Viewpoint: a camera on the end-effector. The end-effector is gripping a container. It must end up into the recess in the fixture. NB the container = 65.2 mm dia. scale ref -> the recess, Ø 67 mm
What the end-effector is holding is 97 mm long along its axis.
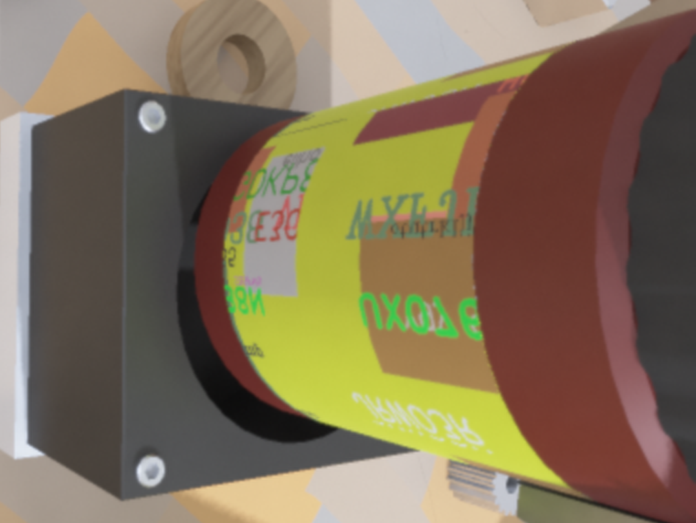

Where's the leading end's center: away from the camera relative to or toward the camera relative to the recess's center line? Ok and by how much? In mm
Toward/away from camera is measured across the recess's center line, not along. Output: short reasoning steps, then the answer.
Leading end at [316, 264], recess at [301, 290]
Gap along the axis ≈ 2.9 mm
Pushed straight in, it lands at [306, 264]
Its miss has a component of 4.6 px away from the camera
Scale that way ≈ 3.38 px/mm
Offset = 4.6 / 3.38 = 1.4 mm
Answer: away, 1.4 mm
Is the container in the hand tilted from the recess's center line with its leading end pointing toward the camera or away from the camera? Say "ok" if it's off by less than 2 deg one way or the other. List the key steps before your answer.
If it were straight, the container would be seen about 43° from end-on
It's seen about 40° from end-on
Its back end leans 43 - 40 = 3° toward the camera, so its leading end points away from the camera
Answer: away
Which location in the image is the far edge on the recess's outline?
[405, 293]
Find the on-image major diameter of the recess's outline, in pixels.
301 px
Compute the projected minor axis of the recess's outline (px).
228 px
